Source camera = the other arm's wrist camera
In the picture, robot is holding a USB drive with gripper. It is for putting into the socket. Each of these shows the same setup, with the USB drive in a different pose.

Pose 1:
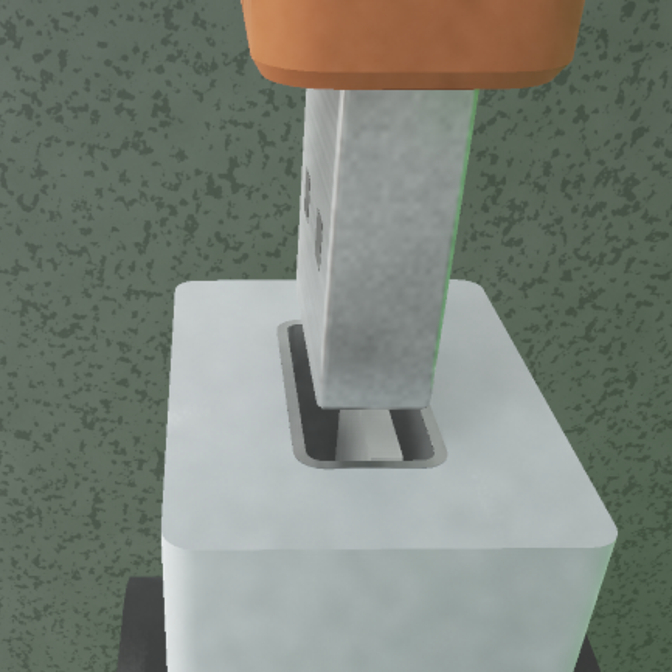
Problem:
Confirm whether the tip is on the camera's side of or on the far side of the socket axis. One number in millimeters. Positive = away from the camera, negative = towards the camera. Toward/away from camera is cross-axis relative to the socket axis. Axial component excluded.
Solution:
0.4
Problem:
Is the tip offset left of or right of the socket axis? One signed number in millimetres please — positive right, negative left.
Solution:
-0.1

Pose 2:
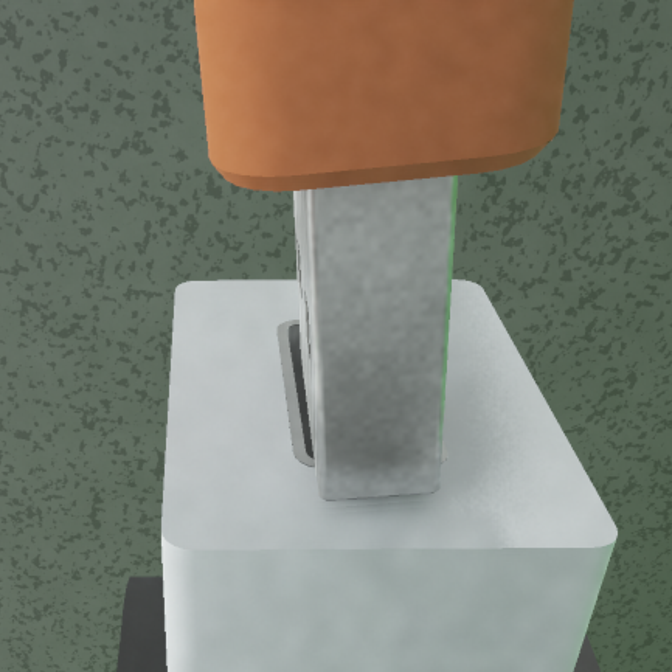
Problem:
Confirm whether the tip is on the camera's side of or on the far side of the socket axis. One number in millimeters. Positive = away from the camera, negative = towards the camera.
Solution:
-3.6
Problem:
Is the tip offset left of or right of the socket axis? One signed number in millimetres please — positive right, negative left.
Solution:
0.5

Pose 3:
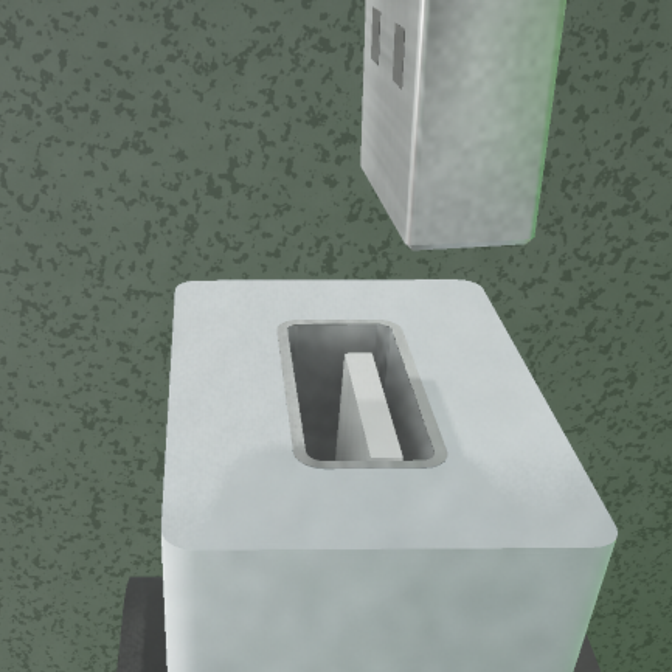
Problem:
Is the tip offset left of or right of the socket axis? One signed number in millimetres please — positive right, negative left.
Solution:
2.6

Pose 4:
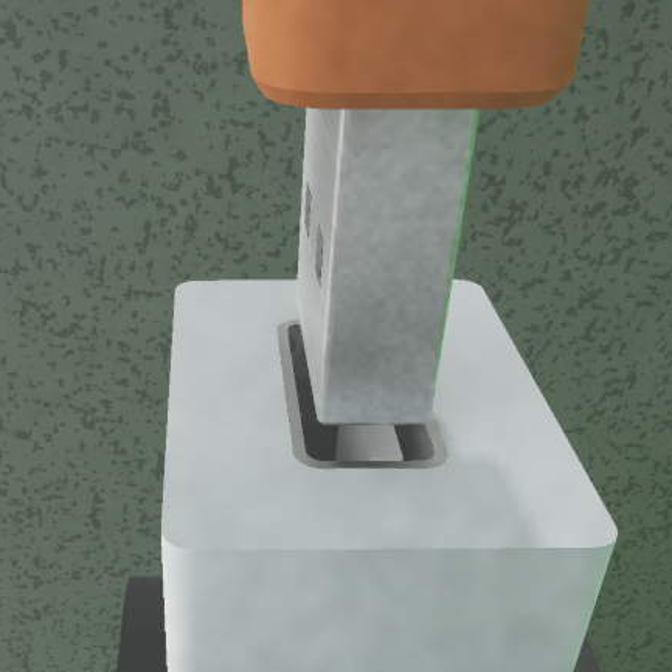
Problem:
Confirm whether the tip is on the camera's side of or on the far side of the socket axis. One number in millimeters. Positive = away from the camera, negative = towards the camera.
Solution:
0.0
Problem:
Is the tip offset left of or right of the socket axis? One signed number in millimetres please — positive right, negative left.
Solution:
0.0

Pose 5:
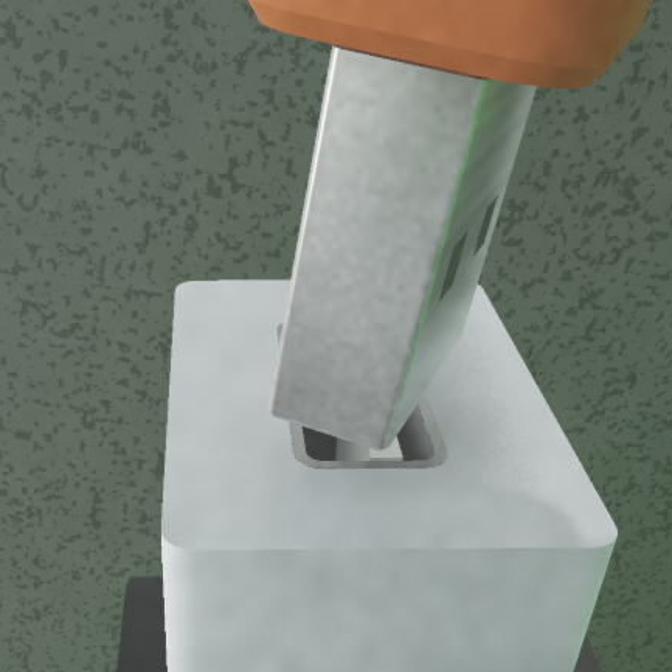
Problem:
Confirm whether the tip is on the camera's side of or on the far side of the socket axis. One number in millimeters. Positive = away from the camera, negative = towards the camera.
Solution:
-4.8
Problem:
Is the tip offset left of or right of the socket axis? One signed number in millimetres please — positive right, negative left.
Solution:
0.8

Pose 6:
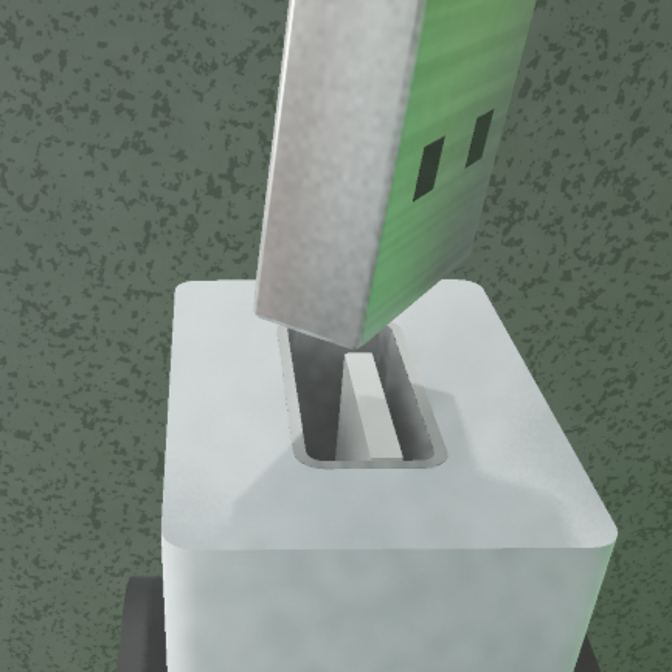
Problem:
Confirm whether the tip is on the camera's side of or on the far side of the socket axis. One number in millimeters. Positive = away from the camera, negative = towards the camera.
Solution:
-1.5
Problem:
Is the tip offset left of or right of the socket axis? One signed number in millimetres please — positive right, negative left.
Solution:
0.2

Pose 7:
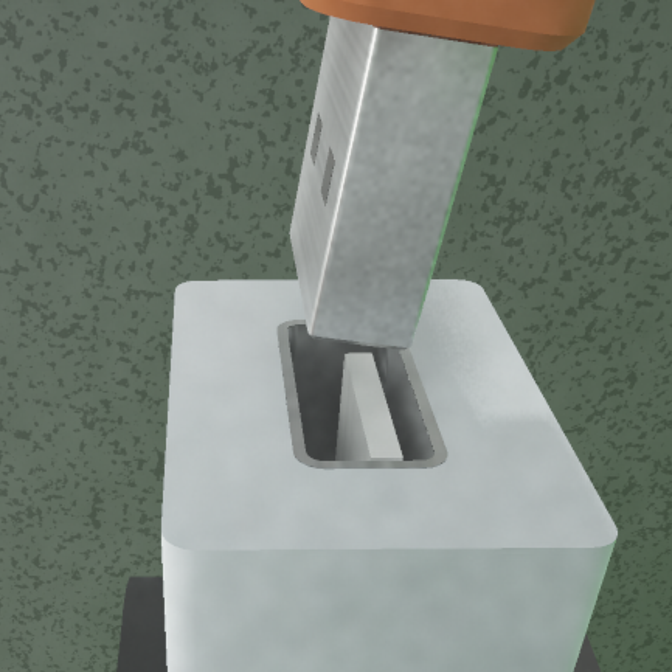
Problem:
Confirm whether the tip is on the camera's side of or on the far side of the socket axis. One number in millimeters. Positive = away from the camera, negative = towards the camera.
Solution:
4.2
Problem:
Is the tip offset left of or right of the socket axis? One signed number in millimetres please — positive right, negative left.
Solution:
-0.8

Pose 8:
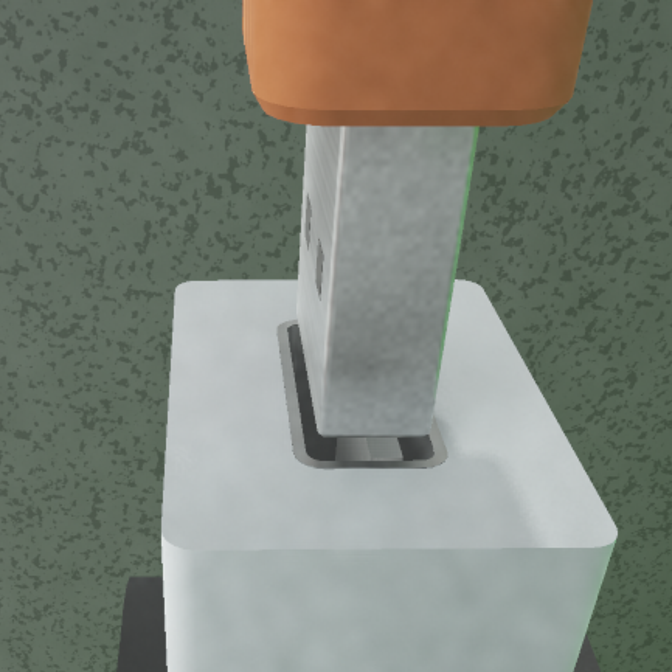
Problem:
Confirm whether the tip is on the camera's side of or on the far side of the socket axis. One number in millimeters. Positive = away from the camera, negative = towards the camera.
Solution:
-0.2
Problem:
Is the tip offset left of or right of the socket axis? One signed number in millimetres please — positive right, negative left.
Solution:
0.0
